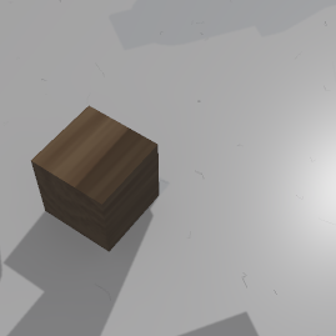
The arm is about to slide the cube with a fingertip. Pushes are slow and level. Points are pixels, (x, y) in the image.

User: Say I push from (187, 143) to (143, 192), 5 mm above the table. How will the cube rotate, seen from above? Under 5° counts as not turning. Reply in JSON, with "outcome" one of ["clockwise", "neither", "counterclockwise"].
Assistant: {"outcome": "clockwise"}
